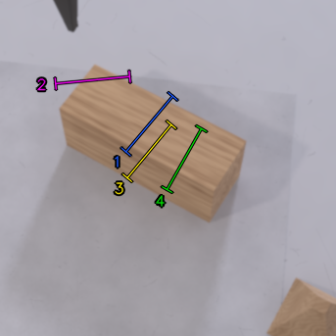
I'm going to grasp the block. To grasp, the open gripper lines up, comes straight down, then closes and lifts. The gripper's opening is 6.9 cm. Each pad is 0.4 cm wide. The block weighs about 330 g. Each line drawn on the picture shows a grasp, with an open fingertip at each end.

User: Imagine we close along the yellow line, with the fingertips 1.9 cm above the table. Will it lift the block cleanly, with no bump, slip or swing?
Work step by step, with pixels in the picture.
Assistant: Open fingertips: [127, 177] and [171, 124]
Way in: clear.
The fingers overlap it by 4.4 cm from their tips.
Width at the pads: 5.6 cm
Once gripped, the pads press on it head-on.
Weight: about 330 g
Center of mass: [151, 143], 0.1 cm horizontally from the middle of where it's gripped
The pads can hold that.
Answer: Yes
